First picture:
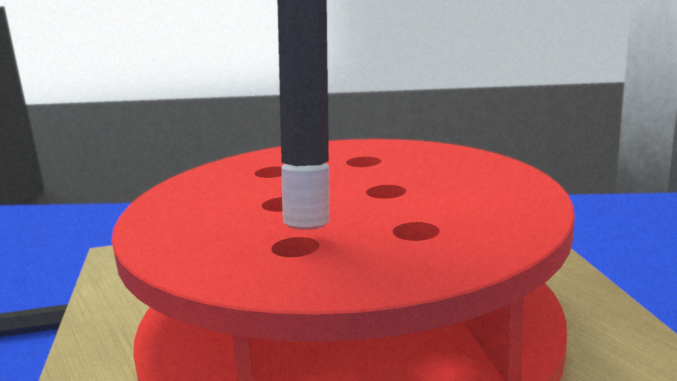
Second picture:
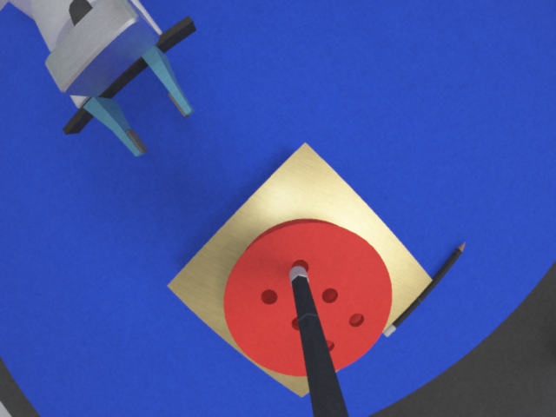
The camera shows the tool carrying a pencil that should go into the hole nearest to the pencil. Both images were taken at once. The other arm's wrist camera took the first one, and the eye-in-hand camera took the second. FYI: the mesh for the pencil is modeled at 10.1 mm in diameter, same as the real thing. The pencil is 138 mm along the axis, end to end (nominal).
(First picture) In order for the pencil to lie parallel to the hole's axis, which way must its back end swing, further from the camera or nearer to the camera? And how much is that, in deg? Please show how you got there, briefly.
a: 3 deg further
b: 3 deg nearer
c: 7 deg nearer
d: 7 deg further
Leading end at x=306, y=225
30 mm back along its center line: x=303, y=85
If it were straight, that would be at x=295, y=87
The difference has a component of 3.6 px further from the camera
At about 0.95 px/mm, that's 3.6 / 0.95 = 3.8 mm
Its back end leans asin(3.8 / 30) = 7° that way, so its leading end points nearer to the camera
So: c
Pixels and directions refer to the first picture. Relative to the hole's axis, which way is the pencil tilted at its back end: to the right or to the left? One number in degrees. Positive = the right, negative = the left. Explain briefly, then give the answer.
Leading end at x=306, y=225
30 mm back along its center line: x=303, y=85
If it were straight, that would be at x=295, y=87
The difference has a component of 9.0 px to the right
At about 4.9 px/mm, that's 9.0 / 4.9 = 1.8 mm
Its back end leans asin(1.8 / 30) = 3° that way, so its leading end points to the left
So: 3
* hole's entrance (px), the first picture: x=295, y=246
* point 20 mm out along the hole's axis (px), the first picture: x=287, y=159
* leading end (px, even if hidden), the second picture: x=297, y=273
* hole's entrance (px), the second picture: x=300, y=267
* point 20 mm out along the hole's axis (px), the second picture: x=302, y=277
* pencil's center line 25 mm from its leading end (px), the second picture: x=302, y=292
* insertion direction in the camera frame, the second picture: [0.01, -0.02, 1.00]
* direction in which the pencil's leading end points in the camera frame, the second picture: [-0.02, -0.16, 0.99]
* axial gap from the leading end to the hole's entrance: 4.6 mm
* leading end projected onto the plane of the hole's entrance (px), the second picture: x=297, y=271
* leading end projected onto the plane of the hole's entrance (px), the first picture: x=308, y=244
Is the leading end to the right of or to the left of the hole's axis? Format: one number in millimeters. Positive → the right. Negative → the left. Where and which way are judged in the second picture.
-2.3
